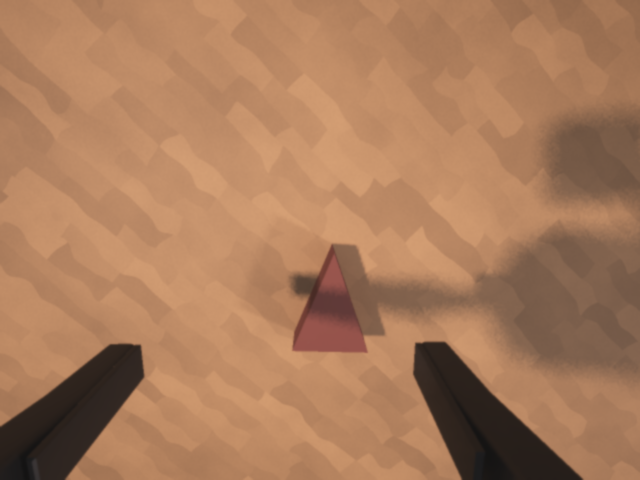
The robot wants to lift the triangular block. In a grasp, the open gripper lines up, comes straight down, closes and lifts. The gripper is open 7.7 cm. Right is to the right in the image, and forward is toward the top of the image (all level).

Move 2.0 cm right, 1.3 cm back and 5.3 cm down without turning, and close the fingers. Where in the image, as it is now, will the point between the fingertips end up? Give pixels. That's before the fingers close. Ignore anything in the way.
[336, 323]

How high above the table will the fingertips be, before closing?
2.7 cm

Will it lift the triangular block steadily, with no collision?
No

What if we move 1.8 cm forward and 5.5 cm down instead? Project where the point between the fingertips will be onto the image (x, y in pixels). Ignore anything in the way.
[290, 252]

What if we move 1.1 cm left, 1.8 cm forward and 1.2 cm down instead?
[245, 285]

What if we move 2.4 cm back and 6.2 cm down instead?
[292, 336]

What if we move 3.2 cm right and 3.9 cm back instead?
[387, 472]

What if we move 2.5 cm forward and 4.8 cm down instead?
[288, 239]

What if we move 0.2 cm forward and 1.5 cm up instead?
[273, 385]

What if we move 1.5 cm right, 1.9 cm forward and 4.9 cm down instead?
[325, 253]
